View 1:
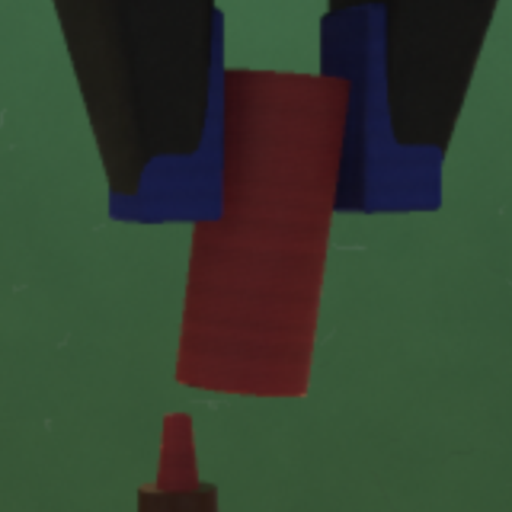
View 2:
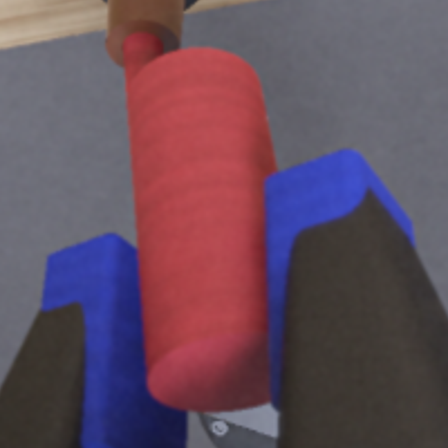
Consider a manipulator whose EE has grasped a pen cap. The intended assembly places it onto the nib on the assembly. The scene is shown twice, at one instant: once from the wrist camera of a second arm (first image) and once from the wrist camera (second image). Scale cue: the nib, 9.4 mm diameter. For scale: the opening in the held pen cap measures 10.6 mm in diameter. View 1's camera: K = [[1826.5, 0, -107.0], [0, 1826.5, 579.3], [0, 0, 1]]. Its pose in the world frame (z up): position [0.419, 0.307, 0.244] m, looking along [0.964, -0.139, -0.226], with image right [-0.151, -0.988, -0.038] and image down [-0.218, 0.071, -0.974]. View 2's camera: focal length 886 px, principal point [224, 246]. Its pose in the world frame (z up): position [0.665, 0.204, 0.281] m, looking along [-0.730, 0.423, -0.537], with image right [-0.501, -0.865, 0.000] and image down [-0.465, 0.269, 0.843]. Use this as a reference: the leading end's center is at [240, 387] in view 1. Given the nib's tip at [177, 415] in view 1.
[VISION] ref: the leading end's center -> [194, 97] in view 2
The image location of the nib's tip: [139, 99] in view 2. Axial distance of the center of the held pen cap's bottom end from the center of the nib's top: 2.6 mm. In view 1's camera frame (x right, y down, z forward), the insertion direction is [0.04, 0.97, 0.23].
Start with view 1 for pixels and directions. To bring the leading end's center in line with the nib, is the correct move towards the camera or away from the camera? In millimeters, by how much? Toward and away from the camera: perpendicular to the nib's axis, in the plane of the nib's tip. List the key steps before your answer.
View 1: leading end at [240, 387], nib at [177, 415]
View 2: leading end at [194, 97], nib at [139, 99]
Let g be the gap along the axis, d the offset away from view 1's camera, and s the offset to the right in view 1
s ≈ 6.6 mm
In view 1 it looks 2.8 mm out along the axis: 0.99 g + 0.14 d = 2.8
In view 2 it looks -0.7 mm out along the axis: 0.75 g - 0.63 d - 0.22 s = -0.7
Solving: g = 2.6 mm, d = 1.9 mm
Answer: towards, 1.9 mm

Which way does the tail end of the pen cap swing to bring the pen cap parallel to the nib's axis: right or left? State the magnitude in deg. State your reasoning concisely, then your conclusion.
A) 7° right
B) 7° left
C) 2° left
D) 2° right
Leading end at [240, 387]
30 mm back along its center line: [278, 99]
If it were straight, that would be at [241, 98]
The difference has a component of 36.9 px right
At about 9.88 px/mm, that's 36.9 / 9.88 = 3.7 mm
Its tail end leans asin(3.7 / 30) = 7° that way, so its leading end points left
Answer: B

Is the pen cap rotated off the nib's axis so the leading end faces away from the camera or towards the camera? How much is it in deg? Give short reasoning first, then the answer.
If it were straight, the pen cap would be seen about 83° from end-on
It's seen about 84° from end-on
Its tail end leans 84 - 83 = 1° away from the camera, so its leading end points towards the camera
Answer: towards, 1°

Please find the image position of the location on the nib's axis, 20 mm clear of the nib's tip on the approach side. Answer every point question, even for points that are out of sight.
[177, 224]

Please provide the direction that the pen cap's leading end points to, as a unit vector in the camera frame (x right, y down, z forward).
[-0.09, 0.97, 0.22]

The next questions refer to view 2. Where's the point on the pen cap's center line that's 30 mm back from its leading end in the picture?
[228, 351]

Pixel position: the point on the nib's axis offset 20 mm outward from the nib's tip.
[129, 256]

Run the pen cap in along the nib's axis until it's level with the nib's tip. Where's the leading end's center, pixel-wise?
[194, 79]

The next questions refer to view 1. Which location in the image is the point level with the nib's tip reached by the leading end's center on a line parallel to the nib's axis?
[240, 411]
